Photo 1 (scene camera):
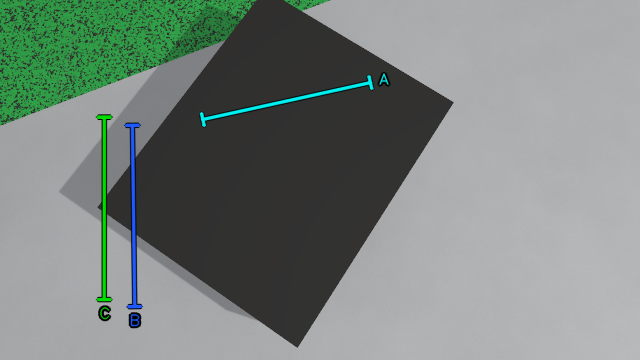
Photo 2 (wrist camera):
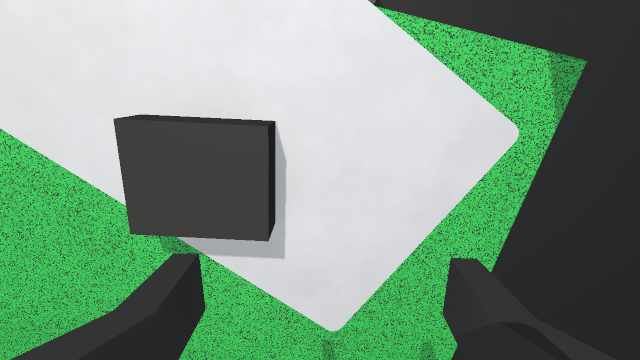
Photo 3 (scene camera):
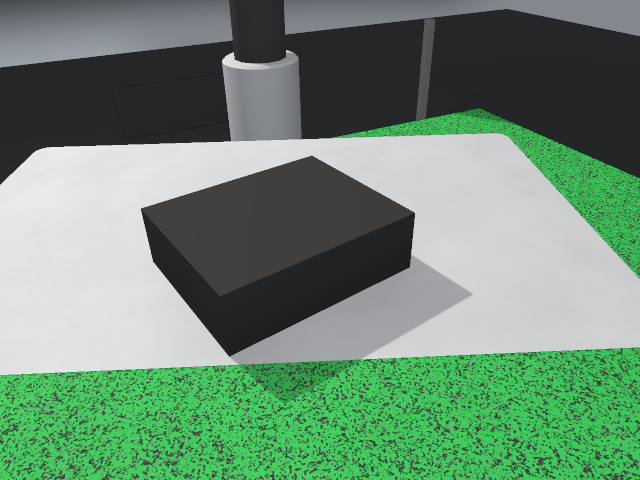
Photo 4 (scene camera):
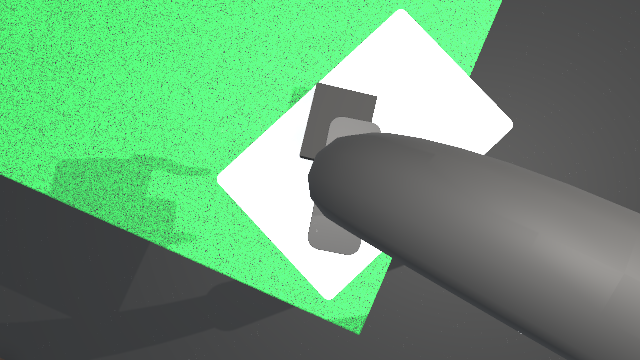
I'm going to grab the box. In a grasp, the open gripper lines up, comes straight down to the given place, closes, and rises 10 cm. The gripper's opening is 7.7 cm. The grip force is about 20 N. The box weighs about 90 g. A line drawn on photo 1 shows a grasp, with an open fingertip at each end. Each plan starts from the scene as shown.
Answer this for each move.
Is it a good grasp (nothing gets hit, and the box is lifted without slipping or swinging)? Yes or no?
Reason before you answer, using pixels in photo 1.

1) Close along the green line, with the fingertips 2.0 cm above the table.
Open fingertips: (104, 117) and (104, 299)
Way in: clear.
The fingers overlap it by 1.5 cm from their tips.
They meet a corner or a slope.
That's too steep for friction to hold.
Answer: No

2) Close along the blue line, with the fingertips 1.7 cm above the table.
Open fingertips: (132, 125) and (134, 306)
Way in: clear.
The fingers overlap it by 1.8 cm from their tips.
They meet a corner or a slope.
That's too steep for friction to hold.
Answer: No
